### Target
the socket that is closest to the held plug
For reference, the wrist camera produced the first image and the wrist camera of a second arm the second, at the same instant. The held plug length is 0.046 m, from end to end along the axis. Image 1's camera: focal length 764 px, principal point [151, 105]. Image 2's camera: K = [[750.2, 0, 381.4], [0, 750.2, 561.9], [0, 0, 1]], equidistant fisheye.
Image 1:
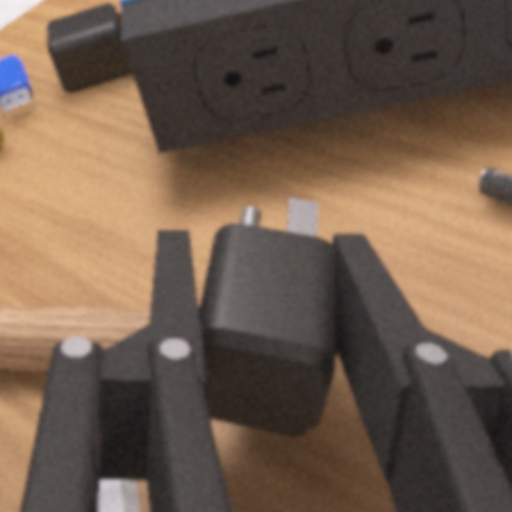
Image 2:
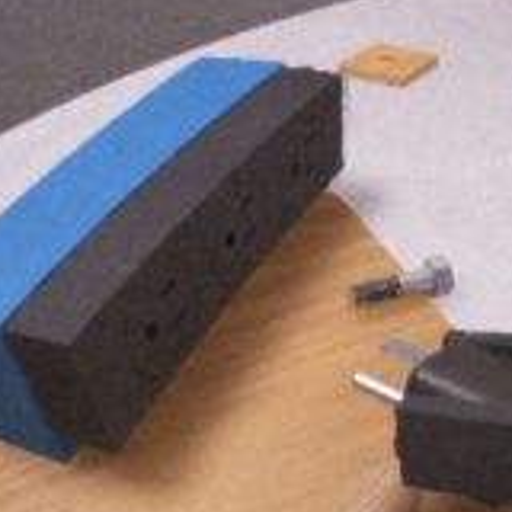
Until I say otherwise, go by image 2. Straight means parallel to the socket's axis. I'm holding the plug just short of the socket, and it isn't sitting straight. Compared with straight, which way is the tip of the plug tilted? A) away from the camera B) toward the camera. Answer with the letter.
A

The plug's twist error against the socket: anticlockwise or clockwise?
The twist error is clockwise.

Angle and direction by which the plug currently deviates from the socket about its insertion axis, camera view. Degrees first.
17° clockwise

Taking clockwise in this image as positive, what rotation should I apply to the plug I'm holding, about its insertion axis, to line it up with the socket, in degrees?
-17°

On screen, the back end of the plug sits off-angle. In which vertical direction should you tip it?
Up

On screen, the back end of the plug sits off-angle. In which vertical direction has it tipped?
Down
